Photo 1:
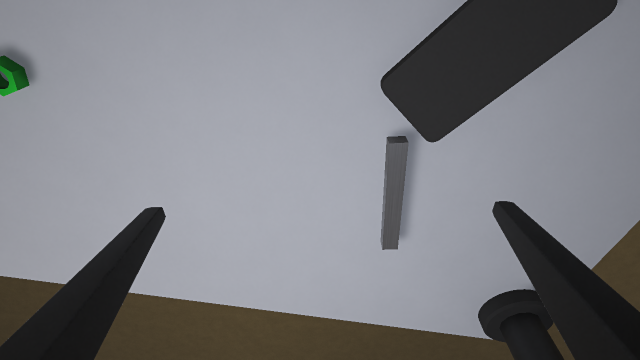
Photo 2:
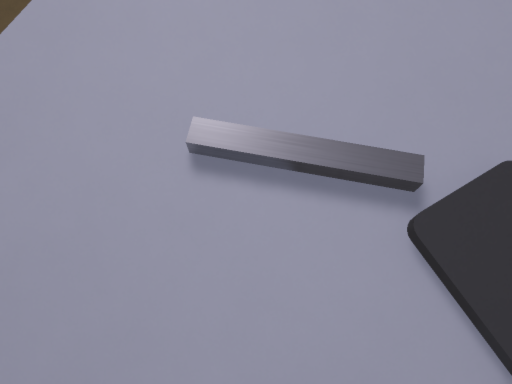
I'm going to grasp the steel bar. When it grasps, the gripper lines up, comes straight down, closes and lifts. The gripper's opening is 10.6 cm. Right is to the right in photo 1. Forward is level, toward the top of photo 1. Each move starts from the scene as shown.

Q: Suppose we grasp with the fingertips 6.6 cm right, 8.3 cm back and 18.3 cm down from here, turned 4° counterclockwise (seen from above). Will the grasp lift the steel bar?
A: Yes.

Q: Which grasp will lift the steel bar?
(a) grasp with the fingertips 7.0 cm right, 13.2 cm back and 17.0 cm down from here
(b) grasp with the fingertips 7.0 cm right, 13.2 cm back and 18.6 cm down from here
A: (b)

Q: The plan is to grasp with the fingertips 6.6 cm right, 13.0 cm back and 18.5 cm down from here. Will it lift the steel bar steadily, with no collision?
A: Yes

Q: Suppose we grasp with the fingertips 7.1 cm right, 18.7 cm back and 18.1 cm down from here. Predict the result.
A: It's held firmly, and lifts cleanly.

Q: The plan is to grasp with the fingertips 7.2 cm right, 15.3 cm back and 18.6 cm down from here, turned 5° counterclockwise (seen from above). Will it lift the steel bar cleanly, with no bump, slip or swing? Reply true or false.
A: true

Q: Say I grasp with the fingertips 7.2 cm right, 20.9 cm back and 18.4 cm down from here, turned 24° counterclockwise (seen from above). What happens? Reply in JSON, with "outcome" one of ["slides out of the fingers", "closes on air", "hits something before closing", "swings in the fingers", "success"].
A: {"outcome": "closes on air"}

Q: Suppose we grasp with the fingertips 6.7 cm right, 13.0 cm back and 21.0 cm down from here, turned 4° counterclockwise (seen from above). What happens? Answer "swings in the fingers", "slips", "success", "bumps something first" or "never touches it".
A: bumps something first

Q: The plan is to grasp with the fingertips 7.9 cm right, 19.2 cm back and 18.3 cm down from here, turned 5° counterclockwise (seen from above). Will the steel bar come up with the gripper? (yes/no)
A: yes
